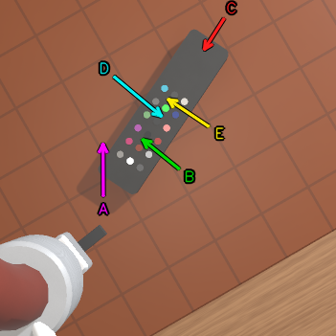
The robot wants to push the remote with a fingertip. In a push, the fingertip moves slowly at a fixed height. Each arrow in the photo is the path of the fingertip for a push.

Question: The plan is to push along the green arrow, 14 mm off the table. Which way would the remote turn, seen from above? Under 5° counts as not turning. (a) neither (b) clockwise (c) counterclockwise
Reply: b
